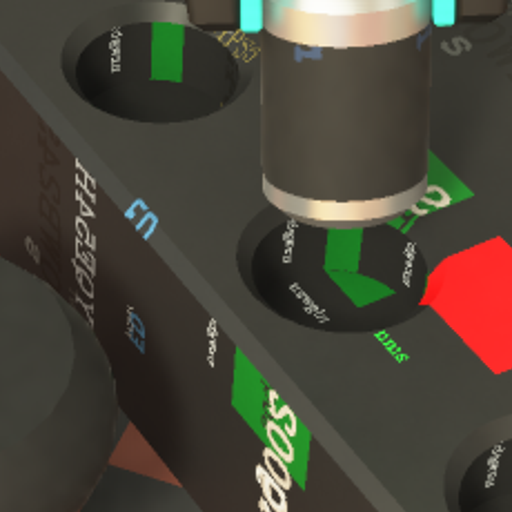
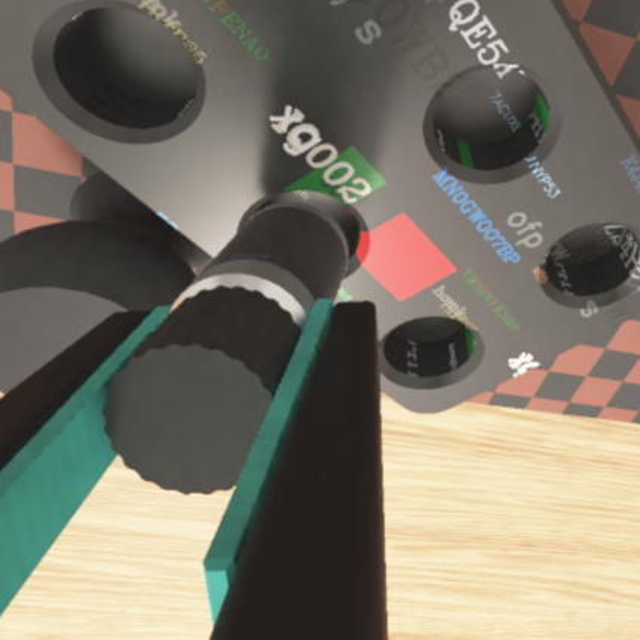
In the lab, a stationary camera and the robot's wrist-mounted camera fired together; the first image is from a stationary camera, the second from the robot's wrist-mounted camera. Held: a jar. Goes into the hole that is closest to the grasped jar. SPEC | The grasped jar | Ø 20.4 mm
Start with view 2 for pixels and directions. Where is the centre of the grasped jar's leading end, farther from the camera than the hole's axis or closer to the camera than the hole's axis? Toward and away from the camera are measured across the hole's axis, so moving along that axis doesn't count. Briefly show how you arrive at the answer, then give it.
View 2: leading end at (296, 248), hole at (304, 241)
View 1: leading end at (345, 200), hole at (341, 259)
Let g be the gap along the axis, d the offset away from view 2's camera, and s the offset to the right in view 2
s ≈ -1.2 mm
In view 2 it looks 1.5 mm out along the axis: 0.68 g + 0.73 d + 0.01 s = 1.5
In view 1 it looks 7.2 mm out along the axis: 0.74 g - 0.66 d - 0.14 s = 7.2
Solving: g = 6.2 mm, d = -3.7 mm
Final answer: Closer
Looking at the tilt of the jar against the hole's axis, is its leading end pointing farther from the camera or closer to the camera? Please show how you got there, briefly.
If it were straight, the jar would be seen about 44° from end-on
It's seen about 30° from end-on
Its rear end leans 44 - 30 = 14° closer to the camera, so its leading end points farther from the camera
Final answer: Farther
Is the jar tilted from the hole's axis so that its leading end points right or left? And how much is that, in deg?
9° right
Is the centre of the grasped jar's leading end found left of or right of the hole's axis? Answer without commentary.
Left
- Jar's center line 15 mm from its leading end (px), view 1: (345, 87)
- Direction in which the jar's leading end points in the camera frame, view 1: [0.04, 0.84, 0.53]
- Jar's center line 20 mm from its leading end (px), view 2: (259, 309)
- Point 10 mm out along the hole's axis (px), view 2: (296, 278)
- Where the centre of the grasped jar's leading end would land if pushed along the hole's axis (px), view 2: (301, 226)
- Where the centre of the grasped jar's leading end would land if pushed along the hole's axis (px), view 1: (340, 238)
